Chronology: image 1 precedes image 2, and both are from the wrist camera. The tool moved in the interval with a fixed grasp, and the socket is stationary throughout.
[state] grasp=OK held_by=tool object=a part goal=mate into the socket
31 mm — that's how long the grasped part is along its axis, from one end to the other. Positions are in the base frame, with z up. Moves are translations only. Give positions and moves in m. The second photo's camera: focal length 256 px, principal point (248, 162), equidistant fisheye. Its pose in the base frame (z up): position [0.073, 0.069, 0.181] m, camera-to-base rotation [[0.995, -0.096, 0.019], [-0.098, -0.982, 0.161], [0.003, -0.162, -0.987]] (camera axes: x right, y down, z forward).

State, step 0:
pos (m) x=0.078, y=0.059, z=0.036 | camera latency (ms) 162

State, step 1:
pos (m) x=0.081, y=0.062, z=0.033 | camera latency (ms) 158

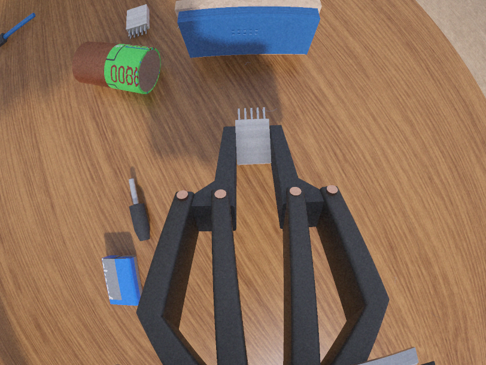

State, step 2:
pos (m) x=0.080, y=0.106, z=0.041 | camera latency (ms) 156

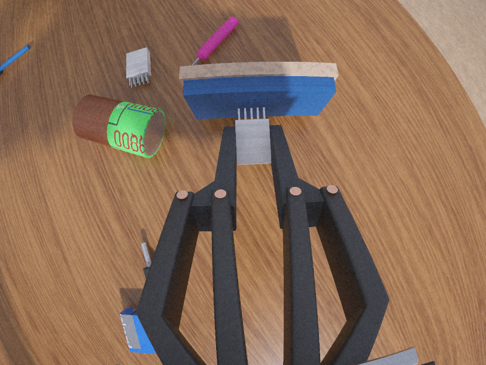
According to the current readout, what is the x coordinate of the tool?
0.080
